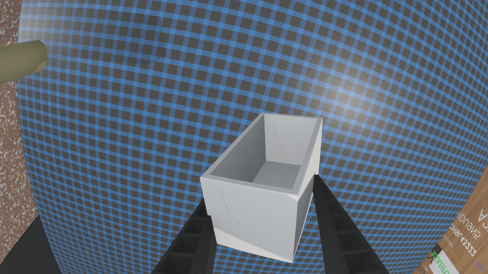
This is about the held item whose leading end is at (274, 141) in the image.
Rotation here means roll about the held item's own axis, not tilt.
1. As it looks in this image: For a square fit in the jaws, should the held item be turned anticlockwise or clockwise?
anticlockwise

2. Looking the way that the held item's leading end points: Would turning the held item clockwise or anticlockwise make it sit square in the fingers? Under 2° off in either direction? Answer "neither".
clockwise

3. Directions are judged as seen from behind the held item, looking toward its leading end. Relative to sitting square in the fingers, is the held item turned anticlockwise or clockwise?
anticlockwise

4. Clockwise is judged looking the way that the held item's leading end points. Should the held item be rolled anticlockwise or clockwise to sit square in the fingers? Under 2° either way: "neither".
clockwise
